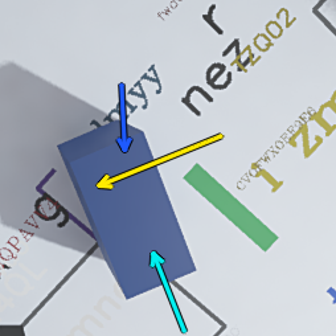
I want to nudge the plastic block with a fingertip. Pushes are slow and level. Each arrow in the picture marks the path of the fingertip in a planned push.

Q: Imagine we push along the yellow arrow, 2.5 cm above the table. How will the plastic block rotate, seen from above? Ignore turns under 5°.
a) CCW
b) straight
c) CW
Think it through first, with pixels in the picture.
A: The push goes from (220, 136) to (99, 185).
In the picture, it goes mostly left.
The center of mass is at (122, 203). Projected to the push's height, it's at (125, 207).
The push's line passes above the center of mass.
Pushing left, above the center of mass, turns it counterclockwise.
Answer: a
